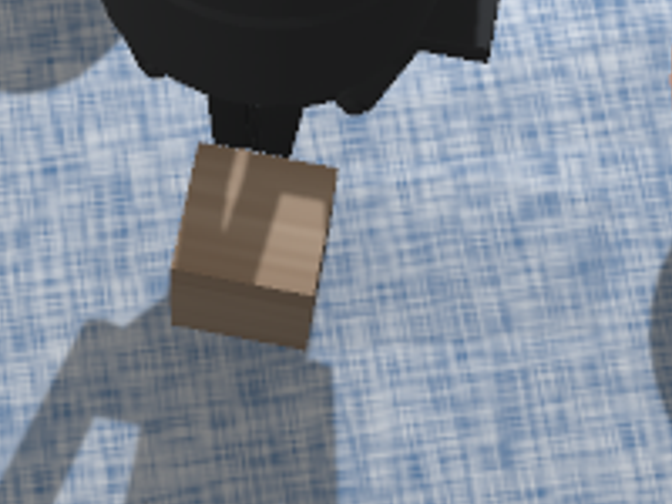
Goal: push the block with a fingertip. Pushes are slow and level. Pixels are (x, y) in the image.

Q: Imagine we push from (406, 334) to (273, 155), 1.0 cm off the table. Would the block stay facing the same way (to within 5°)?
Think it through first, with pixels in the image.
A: In the image, it goes mostly up.
The center of mass is at (253, 247). Projected to the push's height, it's at (252, 259).
The push's line passes right of the center of mass.
Pushing up, right of the center of mass, turns it counterclockwise.
Answer: No.
